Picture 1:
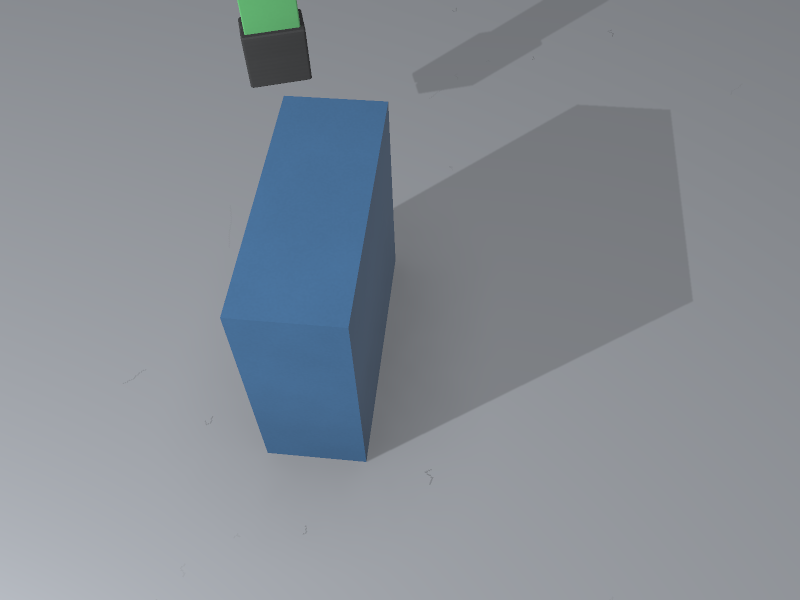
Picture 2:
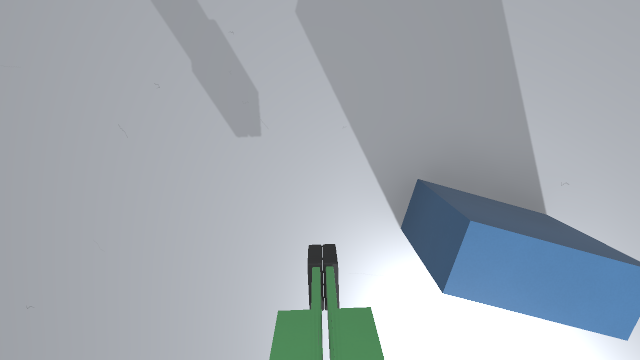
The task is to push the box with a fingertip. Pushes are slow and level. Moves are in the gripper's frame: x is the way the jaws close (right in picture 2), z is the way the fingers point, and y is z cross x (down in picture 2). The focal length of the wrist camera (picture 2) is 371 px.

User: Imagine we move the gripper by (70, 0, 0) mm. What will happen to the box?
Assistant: It slides along with almost no turn.

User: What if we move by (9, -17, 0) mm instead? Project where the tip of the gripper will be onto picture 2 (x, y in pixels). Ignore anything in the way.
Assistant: (340, 233)

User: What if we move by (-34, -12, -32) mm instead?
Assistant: (238, 276)

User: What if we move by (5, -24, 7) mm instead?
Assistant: (331, 215)

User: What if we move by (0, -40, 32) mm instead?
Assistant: (319, 172)

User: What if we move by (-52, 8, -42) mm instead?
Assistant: (189, 339)
